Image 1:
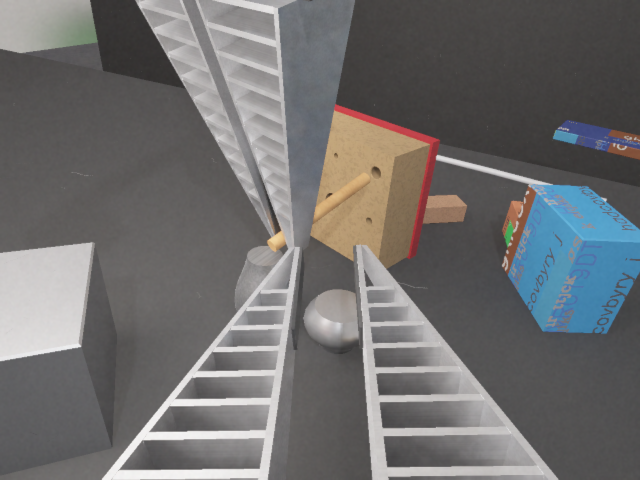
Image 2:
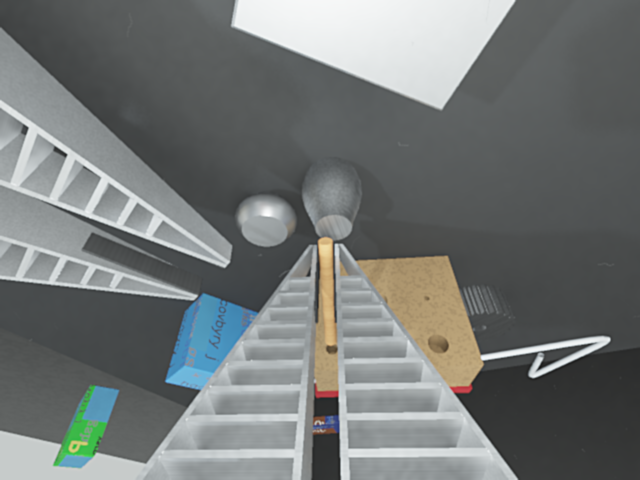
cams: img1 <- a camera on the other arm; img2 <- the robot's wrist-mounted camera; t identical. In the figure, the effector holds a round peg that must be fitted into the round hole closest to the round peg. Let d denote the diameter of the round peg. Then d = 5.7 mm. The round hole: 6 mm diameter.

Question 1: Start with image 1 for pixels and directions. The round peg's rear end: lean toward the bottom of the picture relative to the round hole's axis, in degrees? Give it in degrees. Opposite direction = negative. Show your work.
Tip at [365, 178]
50 mm back along its center line: [285, 236]
If it were straight, that would be at [284, 209]
The difference has a component of 26.3 px toward the bottom of the picture
At about 2.44 px/mm, that's 26.3 / 2.44 = 10.8 mm
Its rear end leans asin(10.8 / 50) = 12° that way, so its tip points toward the top of the picture
=> 12
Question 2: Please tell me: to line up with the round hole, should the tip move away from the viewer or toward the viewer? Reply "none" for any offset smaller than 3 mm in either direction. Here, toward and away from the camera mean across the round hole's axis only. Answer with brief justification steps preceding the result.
Image 1: tip at [365, 178], round hole at [375, 173]
Image 2: tip at [330, 340], round hole at [331, 348]
Let g be the gap along the axis, d the offset away from image 1's camera, and s the offset downward in image 1
s ≈ 0.5 mm
In image 1 it looks 5.0 mm out along the axis: 0.68 g + 0.74 d = 5.0
In image 2 it looks -0.1 mm across the axis (right is positive): 0.85 d - 0.52 s = -0.1
Solving: g = 7.1 mm, d = 0.2 mm
=> none
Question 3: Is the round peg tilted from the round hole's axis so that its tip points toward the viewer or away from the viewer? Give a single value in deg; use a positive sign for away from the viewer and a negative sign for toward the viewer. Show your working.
If it were straight, the round peg would be seen about 44° from end-on
It's seen about 55° from end-on
Its rear end leans 55 - 44 = 11° away from the viewer, so its tip points toward the viewer
=> -11
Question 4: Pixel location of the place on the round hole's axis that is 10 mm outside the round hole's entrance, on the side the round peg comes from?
[361, 178]
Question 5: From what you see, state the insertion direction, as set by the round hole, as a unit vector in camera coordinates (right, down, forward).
[0.72, -0.33, 0.61]
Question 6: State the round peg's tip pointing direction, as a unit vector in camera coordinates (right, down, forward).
[0.72, -0.55, 0.43]
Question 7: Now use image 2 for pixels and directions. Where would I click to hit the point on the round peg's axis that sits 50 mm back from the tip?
[326, 256]
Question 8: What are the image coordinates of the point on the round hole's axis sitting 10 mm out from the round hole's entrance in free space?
[331, 339]
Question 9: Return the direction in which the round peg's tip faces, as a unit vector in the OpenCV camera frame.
[0.06, 0.85, 0.53]
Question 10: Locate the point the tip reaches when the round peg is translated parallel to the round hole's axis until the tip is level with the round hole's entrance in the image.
[331, 347]
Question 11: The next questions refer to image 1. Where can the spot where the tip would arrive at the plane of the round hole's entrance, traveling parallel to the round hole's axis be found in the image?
[375, 174]
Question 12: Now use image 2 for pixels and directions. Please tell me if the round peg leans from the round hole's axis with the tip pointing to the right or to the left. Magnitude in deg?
left, 2°
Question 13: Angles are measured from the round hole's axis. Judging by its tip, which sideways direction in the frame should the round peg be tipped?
Right
